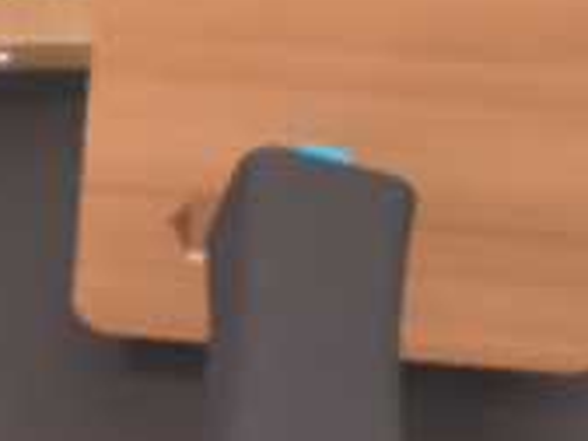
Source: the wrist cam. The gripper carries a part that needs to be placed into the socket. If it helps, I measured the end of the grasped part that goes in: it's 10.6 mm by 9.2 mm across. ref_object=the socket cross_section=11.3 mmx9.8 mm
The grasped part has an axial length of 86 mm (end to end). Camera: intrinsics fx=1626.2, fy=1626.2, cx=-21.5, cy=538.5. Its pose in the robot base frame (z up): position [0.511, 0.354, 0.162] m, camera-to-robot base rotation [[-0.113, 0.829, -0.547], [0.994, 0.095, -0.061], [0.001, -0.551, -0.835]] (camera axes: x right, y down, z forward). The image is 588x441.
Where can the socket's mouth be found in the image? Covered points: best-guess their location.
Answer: [219, 228]

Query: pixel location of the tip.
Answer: [309, 177]

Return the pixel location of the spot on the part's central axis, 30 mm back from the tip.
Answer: [299, 391]

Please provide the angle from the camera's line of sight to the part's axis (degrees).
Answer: 42°

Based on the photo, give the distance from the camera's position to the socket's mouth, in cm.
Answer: 18.9 cm

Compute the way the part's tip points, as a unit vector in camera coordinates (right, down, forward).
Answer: [0.15, -0.81, 0.56]

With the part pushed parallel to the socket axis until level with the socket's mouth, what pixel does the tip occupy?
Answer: [309, 168]

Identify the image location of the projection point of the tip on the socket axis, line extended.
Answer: [219, 237]

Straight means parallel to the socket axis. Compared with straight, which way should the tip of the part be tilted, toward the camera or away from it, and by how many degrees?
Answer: Toward the camera, 2°

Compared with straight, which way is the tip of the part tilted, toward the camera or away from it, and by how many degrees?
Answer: Away from the camera, 2°

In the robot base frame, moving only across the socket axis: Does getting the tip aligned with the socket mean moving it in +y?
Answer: no

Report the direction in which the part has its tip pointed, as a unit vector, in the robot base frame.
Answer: [-1.00, 0.03, -0.02]

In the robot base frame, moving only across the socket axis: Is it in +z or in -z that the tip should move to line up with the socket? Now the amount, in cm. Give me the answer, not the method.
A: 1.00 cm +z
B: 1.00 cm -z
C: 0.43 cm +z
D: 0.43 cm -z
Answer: B

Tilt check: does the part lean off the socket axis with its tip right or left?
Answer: right

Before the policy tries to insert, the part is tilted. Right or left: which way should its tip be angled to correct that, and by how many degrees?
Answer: Left, 2 degrees

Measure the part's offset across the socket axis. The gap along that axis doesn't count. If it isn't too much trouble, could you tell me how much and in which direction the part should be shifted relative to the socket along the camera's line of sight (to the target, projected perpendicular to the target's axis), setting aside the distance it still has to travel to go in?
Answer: 8.9 mm away from the camera

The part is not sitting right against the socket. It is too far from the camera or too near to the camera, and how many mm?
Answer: Too near to the camera, by 8.9 mm.

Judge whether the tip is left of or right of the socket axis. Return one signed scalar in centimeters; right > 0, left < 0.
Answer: 0.96

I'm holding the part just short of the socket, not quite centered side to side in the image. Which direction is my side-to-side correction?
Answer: Leftward.

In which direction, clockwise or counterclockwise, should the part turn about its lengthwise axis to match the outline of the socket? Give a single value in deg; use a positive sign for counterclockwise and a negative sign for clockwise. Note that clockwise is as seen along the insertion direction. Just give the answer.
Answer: 11

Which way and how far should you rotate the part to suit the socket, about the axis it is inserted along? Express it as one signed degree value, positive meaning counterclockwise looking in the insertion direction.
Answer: +11°
